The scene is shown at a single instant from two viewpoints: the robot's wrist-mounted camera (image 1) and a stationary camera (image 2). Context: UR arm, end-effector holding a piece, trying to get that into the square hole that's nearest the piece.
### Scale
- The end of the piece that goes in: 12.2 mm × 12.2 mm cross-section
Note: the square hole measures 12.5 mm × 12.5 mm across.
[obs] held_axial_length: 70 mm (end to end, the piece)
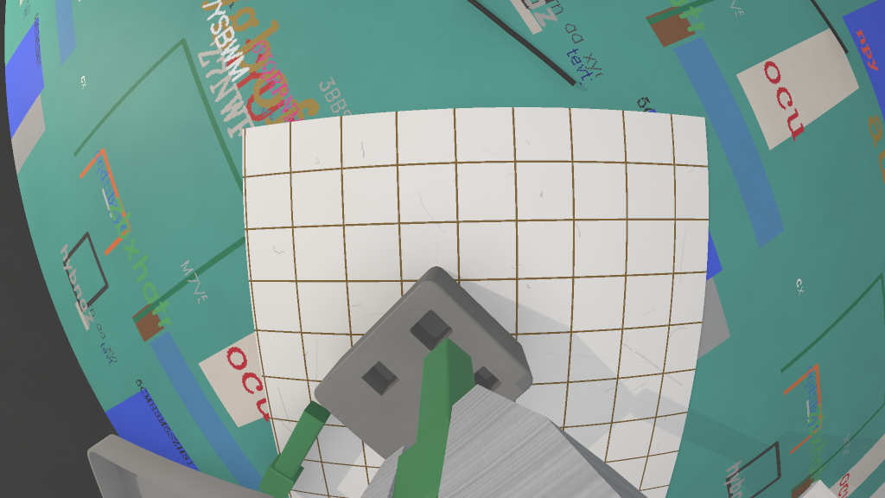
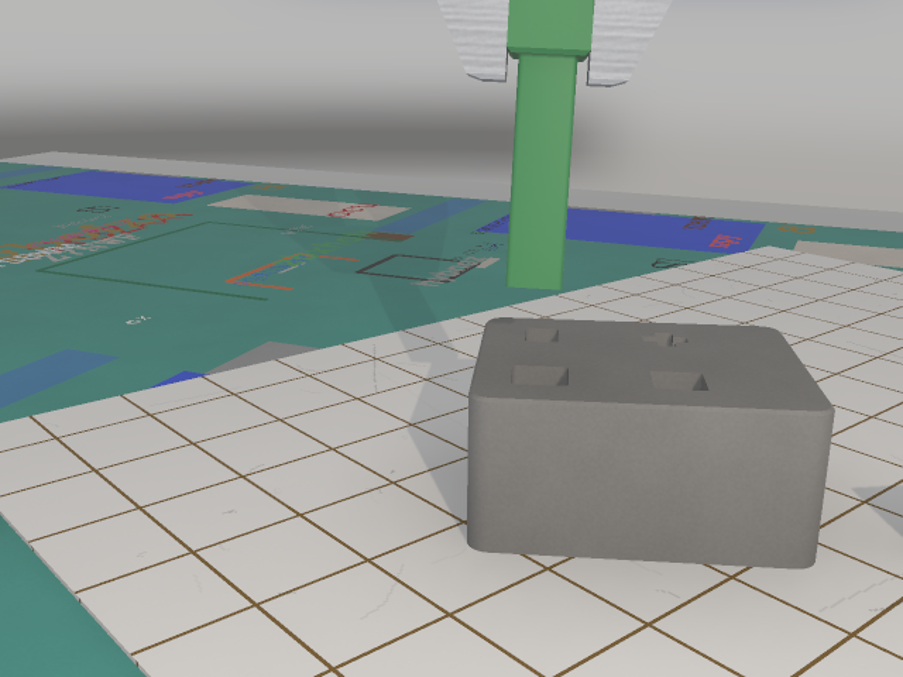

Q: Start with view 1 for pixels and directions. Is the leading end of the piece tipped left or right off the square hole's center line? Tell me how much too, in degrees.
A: 5° left
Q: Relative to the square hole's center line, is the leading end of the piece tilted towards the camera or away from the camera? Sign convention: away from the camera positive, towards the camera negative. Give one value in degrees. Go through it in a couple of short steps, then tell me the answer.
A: Leading end at [447, 359]
30 mm back along its center line: [448, 409]
If it were straight, that would be at [441, 399]
The difference has a component of 8.5 px away from the camera
At about 3.14 px/mm, that's 8.5 / 3.14 = 2.7 mm
Its back end leans asin(2.7 / 30) = 5° that way, so its leading end points towards the camera
So: -5
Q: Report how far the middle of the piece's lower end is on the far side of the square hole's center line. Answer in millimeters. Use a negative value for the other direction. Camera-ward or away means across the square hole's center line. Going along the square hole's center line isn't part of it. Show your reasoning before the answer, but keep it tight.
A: View 1: leading end at [447, 359], square hole at [431, 330]
View 2: leading end at [533, 284], square hole at [539, 375]
Let g be the gap along the axis, d the offset away from view 1's camera, and s the offset to the right in view 1
s ≈ 8.0 mm
In view 1 it looks 7.7 mm out along the axis: 0.32 g + 0.94 d - 0.08 s = 7.7
In view 2 it looks 19.9 mm out along the axis: 0.94 g + 0.17 d + 0.28 s = 19.9
Solving: g = 18.3 mm, d = 2.6 mm
So: +2.6
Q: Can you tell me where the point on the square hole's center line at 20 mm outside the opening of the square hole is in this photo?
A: [425, 349]
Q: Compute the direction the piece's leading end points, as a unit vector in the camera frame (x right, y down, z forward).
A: [0.00, -0.22, 0.98]
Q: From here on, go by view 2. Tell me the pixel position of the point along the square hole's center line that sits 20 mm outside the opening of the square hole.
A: [542, 286]
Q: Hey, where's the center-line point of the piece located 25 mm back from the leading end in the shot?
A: [540, 169]
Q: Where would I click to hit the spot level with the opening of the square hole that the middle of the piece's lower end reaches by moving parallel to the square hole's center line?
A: [531, 363]
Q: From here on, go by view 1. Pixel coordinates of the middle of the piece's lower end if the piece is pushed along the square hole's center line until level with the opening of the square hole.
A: [450, 341]
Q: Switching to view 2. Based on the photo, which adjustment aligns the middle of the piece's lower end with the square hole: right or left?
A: right
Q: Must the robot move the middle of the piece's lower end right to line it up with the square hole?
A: yes
